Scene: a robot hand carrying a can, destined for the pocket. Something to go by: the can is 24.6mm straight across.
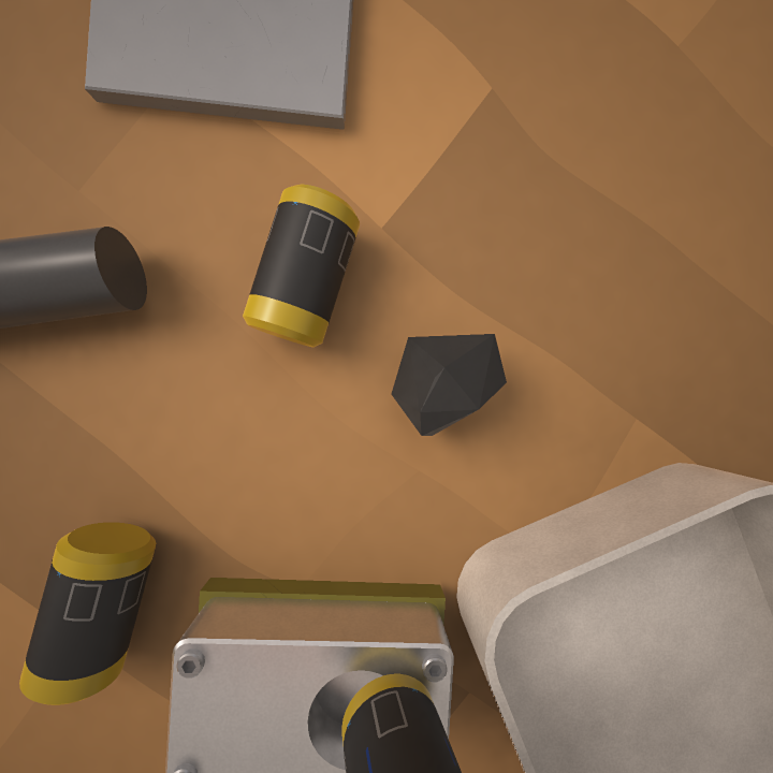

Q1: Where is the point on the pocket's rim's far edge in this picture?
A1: [360, 770]
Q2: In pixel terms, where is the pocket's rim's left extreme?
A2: [307, 724]
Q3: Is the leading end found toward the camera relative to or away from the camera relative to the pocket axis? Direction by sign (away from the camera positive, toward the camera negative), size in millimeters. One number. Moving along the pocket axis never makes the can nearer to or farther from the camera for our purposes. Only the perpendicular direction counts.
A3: -2.5
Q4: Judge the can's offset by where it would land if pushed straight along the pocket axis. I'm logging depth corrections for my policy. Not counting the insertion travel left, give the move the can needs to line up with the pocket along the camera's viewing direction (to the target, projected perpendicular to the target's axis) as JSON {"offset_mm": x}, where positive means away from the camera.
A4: {"offset_mm": 2.5}
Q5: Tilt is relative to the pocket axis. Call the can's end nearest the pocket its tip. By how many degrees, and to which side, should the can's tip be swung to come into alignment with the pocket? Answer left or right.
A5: 9 degrees, right
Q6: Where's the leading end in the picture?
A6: [387, 714]
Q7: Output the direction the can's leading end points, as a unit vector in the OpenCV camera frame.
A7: [-0.21, -0.01, 0.98]
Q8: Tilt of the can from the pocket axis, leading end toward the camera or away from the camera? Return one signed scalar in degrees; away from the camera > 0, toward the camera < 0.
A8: 0
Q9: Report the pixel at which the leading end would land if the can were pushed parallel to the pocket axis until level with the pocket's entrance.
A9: [387, 709]
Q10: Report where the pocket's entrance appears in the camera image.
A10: [358, 720]
